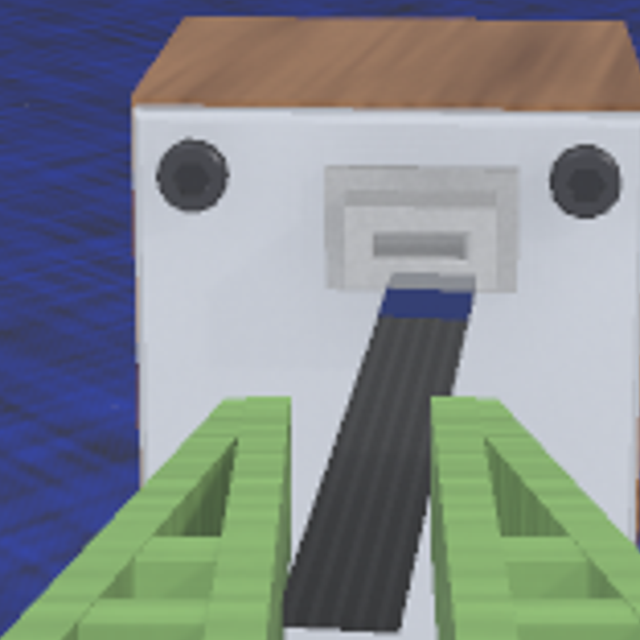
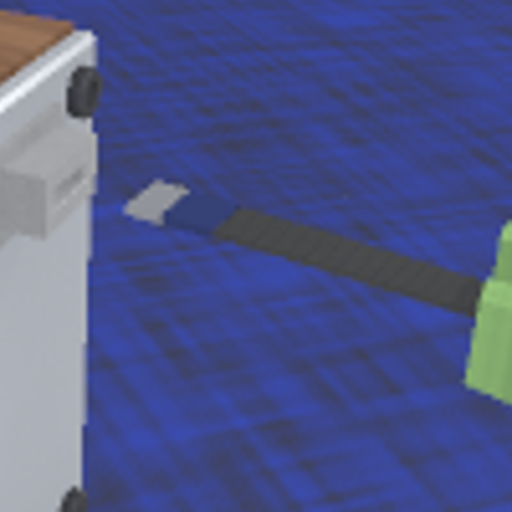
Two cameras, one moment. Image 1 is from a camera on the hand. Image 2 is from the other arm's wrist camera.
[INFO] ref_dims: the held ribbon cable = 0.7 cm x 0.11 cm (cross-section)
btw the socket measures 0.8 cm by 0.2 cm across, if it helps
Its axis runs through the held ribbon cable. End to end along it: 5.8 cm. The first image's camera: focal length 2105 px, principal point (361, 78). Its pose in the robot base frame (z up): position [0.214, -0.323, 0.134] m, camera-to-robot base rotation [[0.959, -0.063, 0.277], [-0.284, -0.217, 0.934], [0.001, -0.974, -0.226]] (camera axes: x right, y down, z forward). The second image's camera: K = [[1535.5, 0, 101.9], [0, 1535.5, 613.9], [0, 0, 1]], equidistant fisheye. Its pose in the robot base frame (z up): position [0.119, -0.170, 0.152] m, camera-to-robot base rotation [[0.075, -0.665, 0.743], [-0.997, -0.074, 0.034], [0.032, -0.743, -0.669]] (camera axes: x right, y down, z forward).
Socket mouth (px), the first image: (420, 248)
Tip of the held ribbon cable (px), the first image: (434, 279)
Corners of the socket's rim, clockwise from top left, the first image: (374, 235), (466, 237), (466, 260), (374, 258)
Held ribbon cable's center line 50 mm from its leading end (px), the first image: (356, 556)
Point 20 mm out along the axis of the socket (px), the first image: (413, 327)
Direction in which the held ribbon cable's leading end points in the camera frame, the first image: [0.13, -0.24, 0.96]
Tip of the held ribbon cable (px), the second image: (141, 197)
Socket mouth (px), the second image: (71, 185)
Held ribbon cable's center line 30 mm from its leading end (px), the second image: (405, 276)
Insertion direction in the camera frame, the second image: [-0.91, -0.29, 0.28]
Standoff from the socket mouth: 8 mm
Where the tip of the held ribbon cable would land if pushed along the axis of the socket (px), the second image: (76, 182)
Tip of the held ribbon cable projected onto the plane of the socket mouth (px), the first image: (435, 251)
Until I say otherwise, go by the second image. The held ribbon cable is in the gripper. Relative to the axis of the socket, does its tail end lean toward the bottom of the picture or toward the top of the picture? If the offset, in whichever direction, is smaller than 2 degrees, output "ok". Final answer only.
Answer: Down
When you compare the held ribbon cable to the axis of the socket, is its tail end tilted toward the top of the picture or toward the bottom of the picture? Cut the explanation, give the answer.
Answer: Down
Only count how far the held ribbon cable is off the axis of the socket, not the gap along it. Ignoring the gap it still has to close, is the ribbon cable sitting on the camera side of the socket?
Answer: No
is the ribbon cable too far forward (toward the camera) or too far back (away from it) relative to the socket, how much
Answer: too far back, 1 mm
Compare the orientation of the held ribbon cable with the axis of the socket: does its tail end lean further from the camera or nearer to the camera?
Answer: Nearer
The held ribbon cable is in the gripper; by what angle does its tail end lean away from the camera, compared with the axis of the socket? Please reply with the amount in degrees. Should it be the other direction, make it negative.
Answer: -3
